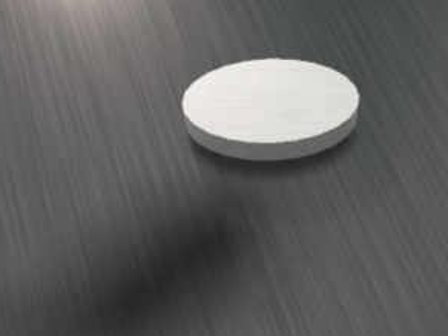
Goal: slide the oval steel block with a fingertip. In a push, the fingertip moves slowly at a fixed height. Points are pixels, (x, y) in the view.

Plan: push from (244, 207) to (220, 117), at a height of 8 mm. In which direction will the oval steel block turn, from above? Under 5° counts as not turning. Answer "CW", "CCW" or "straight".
CW

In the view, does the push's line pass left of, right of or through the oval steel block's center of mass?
Left of it

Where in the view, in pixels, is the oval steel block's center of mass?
(270, 109)

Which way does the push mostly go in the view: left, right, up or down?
up
